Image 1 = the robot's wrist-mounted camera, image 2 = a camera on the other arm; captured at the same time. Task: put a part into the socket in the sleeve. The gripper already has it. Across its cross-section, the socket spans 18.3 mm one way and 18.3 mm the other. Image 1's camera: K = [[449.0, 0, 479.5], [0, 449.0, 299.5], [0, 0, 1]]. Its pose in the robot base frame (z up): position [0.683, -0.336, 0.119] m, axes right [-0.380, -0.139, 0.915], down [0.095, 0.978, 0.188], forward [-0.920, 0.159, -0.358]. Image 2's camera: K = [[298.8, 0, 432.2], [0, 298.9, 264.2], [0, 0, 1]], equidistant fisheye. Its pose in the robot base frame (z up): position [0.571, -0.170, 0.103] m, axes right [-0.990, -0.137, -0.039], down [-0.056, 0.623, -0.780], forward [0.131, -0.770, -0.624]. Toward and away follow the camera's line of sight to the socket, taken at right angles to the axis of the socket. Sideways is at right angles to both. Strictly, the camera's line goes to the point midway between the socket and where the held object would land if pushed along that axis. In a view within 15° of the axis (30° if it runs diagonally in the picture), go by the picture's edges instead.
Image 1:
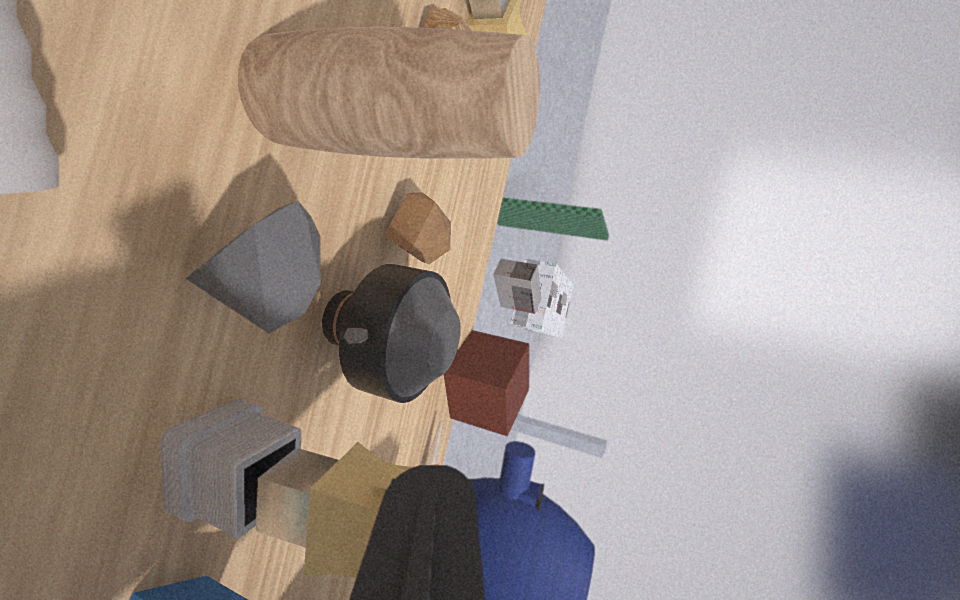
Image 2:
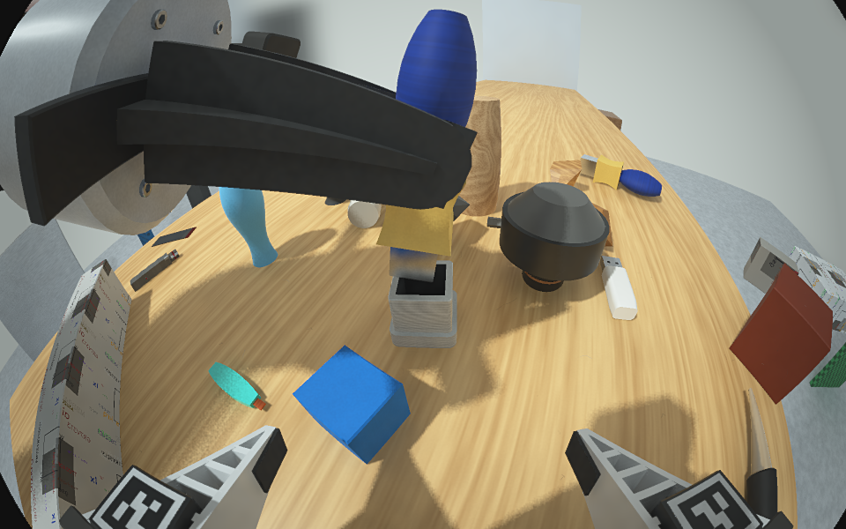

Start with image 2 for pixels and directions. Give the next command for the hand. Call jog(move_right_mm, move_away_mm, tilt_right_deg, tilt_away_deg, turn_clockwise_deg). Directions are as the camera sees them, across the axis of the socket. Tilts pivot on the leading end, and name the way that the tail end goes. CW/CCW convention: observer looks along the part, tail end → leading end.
jog(2.8, -2.1, -9, 3, -2)

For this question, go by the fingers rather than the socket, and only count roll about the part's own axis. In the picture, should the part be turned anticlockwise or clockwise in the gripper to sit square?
anticlockwise

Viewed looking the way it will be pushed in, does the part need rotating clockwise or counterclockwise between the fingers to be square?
counterclockwise
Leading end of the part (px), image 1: x=276, y=487
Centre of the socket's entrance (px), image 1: x=271, y=480
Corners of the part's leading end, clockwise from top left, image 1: x=258, y=478, x=294, y=449, x=291, y=495, x=255, y=528
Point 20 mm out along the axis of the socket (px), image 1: x=325, y=504
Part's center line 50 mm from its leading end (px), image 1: x=445, y=538
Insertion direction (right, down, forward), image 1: [-0.91, -0.19, 0.36]
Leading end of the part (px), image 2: x=413, y=265
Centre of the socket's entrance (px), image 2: x=422, y=278
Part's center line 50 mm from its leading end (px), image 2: x=430, y=137
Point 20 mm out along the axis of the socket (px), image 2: x=418, y=235
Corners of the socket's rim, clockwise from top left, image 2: x=402, y=263, x=446, y=264, x=445, y=295, x=395, y=294
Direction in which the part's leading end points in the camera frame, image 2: [-0.13, 0.75, 0.65]
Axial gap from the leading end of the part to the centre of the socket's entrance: 5 mm
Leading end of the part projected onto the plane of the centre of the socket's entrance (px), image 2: x=414, y=275
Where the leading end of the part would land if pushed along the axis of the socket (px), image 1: x=262, y=481
